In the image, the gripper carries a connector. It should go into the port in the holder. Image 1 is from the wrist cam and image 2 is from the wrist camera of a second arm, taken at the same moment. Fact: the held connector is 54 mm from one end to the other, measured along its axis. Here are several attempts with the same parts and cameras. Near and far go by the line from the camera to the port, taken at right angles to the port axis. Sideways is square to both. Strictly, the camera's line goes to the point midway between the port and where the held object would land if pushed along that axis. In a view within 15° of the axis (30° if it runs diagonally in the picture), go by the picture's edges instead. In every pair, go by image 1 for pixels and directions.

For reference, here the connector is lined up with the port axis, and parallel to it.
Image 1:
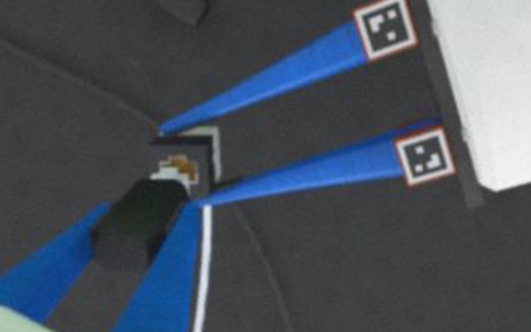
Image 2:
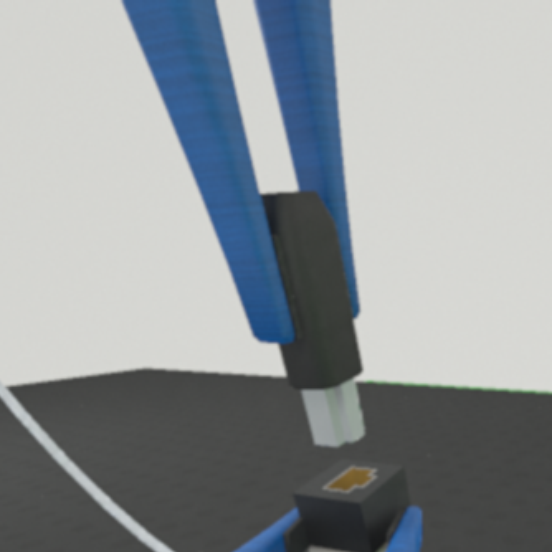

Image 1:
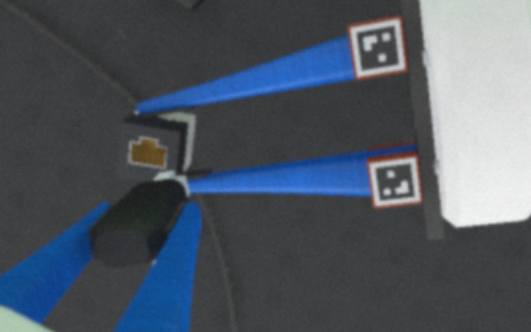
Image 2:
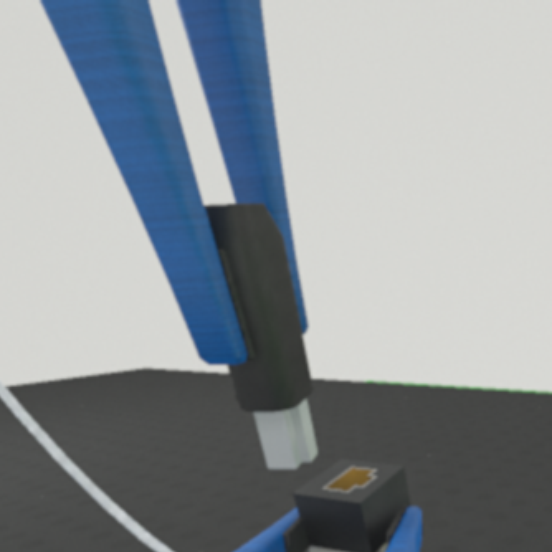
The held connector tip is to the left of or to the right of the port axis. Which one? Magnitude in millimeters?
9.7 mm right
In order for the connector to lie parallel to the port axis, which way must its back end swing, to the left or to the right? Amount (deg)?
1 deg left
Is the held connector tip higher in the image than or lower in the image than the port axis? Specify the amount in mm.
8.4 mm lower
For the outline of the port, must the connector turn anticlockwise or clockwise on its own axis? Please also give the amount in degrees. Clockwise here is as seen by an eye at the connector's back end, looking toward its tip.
19 deg clockwise
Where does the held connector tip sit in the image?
(170, 187)
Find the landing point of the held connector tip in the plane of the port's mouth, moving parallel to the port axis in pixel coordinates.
(177, 177)
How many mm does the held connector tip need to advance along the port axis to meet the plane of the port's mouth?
10.3 mm

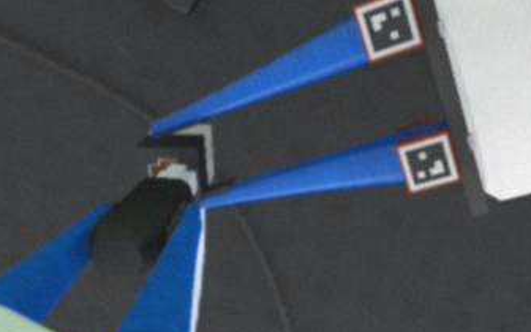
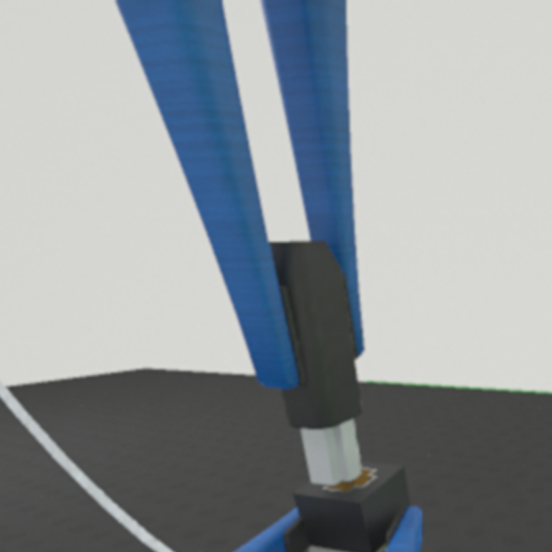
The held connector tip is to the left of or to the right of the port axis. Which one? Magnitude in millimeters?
3.7 mm right
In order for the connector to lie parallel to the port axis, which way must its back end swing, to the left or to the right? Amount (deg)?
4 deg right
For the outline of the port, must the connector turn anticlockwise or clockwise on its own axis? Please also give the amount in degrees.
0 deg
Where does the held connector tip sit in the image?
(179, 179)
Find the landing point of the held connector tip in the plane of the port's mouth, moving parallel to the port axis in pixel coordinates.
(181, 176)
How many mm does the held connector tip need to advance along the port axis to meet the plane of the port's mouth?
3.0 mm
